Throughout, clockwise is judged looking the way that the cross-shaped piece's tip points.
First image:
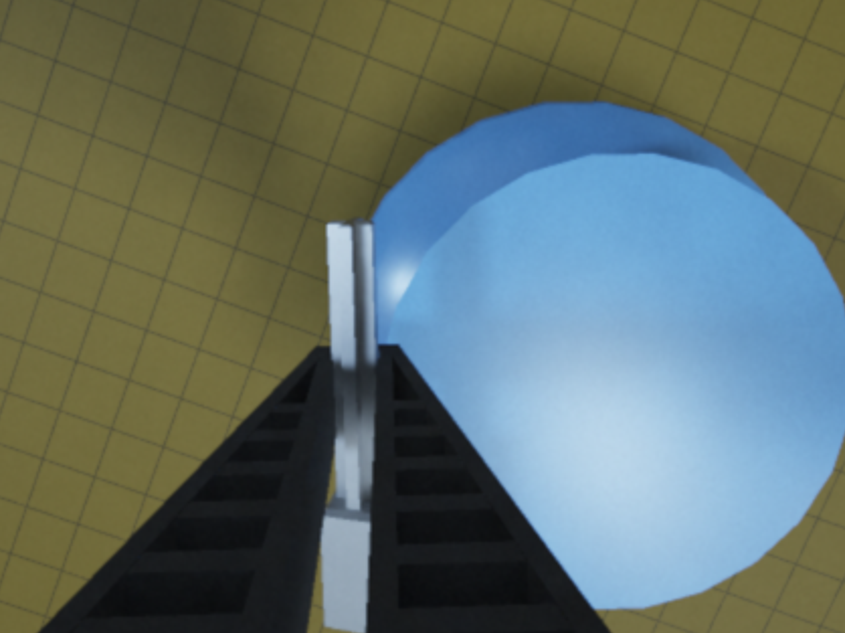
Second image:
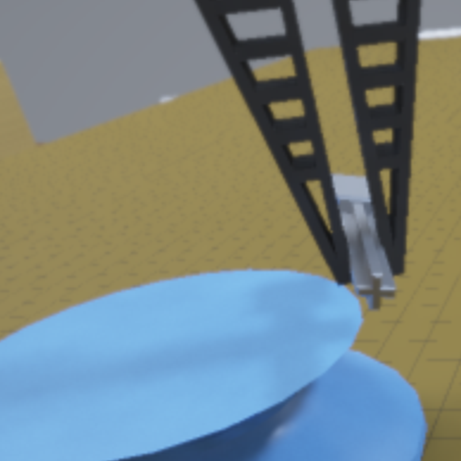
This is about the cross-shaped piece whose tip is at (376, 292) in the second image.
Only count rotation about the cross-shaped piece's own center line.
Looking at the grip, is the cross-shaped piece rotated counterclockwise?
yes
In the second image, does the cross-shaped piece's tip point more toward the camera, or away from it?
toward
